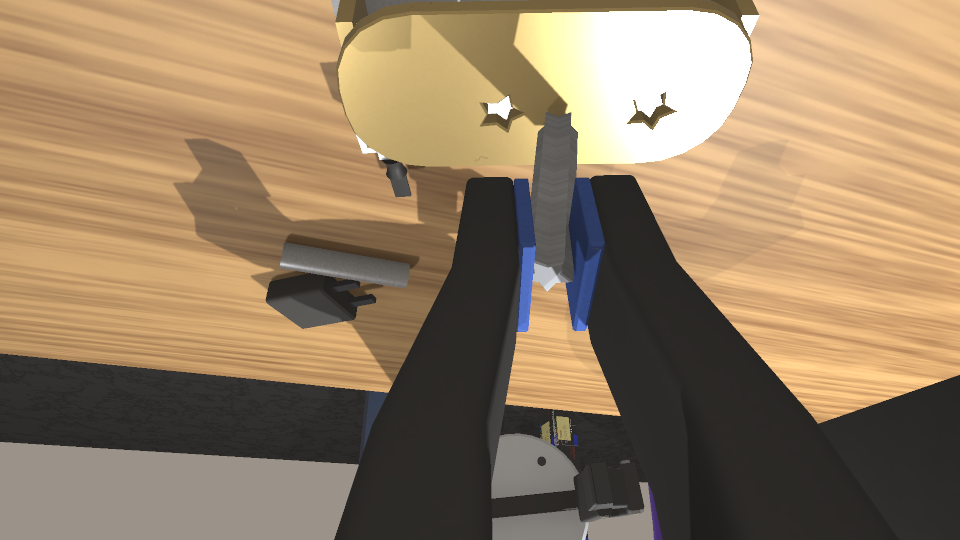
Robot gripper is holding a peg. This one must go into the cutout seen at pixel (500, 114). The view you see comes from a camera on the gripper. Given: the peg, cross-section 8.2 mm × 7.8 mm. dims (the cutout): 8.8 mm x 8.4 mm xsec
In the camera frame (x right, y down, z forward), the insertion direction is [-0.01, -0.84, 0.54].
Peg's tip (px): x=558, y=125
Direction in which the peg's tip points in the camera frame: [0.14, -0.75, 0.64]
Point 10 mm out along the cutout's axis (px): x=502, y=150
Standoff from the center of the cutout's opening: 1.1 mm
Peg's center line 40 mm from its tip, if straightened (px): x=579, y=294
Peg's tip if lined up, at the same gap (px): x=501, y=118
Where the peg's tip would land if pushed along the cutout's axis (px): x=557, y=122
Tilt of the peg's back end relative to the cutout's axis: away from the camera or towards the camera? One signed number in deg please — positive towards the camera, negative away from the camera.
9
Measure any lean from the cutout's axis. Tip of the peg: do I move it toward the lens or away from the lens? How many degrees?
Toward the lens, 9°
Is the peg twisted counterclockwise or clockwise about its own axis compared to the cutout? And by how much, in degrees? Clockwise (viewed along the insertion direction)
Clockwise, 14 degrees
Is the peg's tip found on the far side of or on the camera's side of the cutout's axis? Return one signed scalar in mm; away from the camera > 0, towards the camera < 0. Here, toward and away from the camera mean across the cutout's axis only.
3.9
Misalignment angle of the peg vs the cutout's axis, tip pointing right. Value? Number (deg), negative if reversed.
7
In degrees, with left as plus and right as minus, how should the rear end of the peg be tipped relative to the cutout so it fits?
-7°
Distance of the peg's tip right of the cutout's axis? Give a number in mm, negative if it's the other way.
11.4
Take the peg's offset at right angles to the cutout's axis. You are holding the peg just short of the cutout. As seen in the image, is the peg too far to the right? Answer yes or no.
Yes
